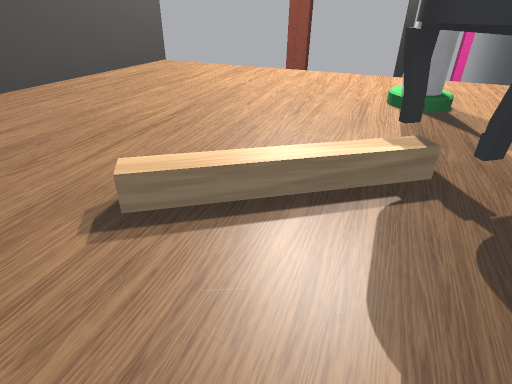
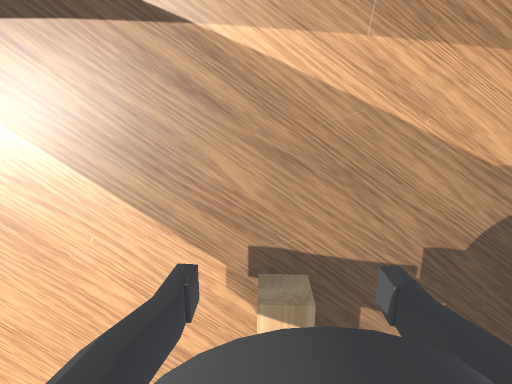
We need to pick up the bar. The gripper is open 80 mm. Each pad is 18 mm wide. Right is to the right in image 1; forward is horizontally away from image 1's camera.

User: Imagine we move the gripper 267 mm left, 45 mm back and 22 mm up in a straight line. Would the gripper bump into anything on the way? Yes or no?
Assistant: No
